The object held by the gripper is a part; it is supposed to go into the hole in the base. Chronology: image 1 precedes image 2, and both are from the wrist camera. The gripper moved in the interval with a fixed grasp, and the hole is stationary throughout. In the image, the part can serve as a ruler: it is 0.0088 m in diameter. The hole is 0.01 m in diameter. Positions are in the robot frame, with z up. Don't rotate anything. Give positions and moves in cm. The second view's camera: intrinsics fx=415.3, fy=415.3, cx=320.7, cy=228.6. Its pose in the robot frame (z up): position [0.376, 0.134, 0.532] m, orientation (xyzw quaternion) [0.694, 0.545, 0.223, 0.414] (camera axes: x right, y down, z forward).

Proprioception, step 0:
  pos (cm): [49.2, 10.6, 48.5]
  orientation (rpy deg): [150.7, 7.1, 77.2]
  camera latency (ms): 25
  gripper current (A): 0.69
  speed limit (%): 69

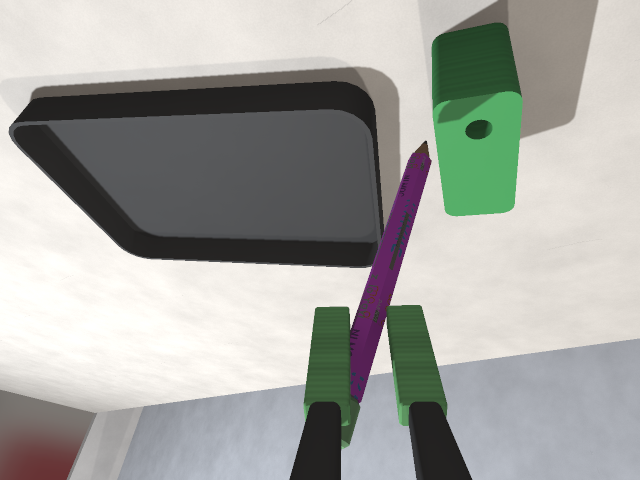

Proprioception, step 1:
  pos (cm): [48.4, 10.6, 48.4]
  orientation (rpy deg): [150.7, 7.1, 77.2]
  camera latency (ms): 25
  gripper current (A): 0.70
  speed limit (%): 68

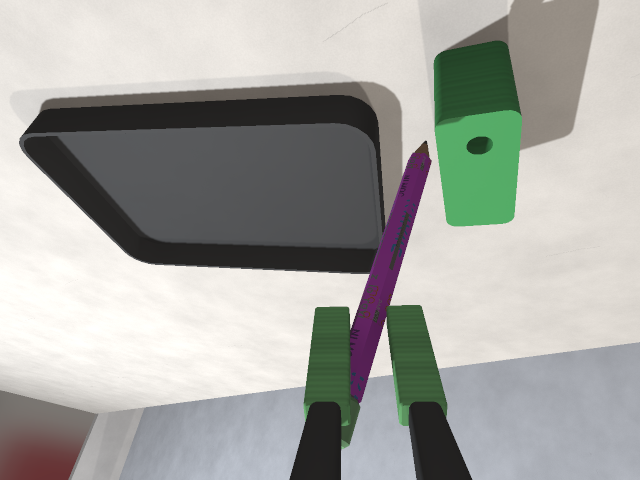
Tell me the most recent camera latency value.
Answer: 25 ms

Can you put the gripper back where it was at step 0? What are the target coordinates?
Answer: [49.2, 10.6, 48.5]
